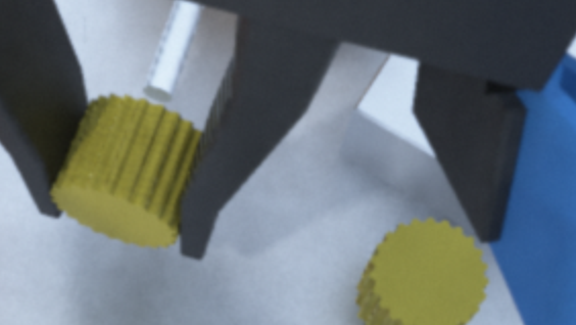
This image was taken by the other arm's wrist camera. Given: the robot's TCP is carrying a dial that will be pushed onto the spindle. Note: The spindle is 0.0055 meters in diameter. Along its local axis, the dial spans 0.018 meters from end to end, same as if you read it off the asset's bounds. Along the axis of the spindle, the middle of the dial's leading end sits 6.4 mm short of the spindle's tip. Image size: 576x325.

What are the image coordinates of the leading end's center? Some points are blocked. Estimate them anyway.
x=148, y=129
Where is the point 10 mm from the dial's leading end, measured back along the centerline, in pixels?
x=128, y=179
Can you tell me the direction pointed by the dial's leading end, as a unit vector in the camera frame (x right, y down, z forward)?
[0.31, -0.81, 0.50]
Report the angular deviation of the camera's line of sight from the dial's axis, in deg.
66
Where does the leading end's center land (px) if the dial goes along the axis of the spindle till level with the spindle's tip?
x=159, y=98
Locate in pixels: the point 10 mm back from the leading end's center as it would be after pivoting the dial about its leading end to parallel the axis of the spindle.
x=130, y=179
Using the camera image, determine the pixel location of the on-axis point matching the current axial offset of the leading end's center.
x=146, y=125
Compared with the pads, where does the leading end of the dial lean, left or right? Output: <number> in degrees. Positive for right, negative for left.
2
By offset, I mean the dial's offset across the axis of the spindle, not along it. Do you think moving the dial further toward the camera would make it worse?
No
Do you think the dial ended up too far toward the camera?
No
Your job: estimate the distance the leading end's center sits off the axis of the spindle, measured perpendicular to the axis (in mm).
1.4
